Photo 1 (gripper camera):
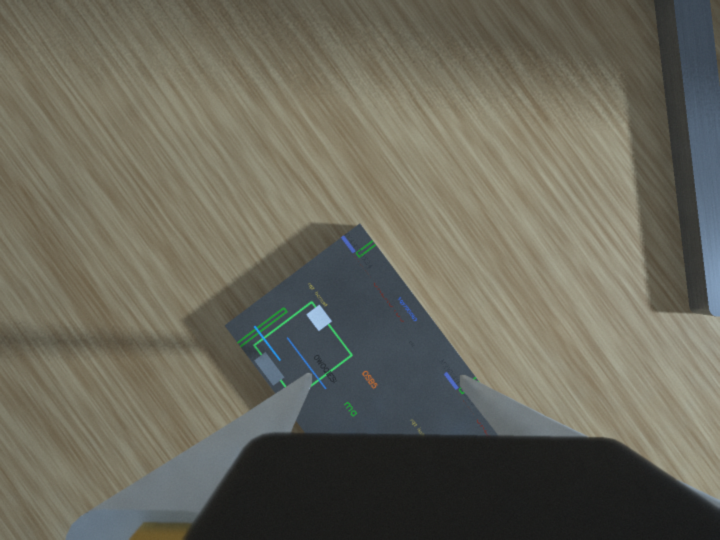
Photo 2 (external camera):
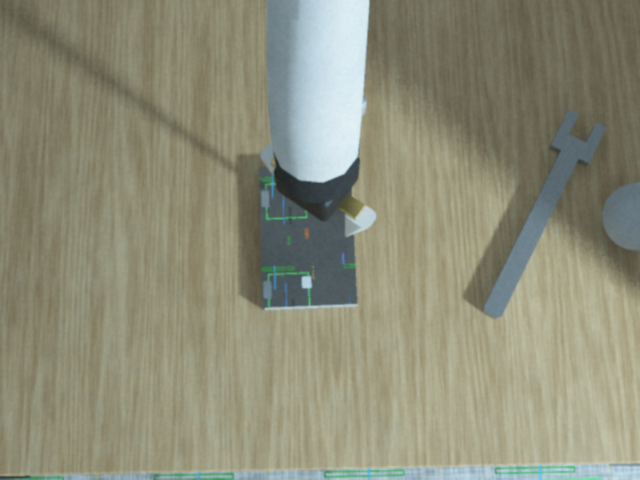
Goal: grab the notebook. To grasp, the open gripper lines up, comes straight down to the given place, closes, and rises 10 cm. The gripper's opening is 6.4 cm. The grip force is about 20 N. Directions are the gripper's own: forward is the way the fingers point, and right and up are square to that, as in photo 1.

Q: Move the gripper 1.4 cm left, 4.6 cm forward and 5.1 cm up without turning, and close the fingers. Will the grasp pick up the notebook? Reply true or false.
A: false

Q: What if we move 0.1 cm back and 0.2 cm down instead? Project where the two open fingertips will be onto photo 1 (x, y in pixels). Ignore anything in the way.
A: [311, 384] and [460, 386]

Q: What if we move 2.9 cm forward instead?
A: [320, 361] and [444, 362]
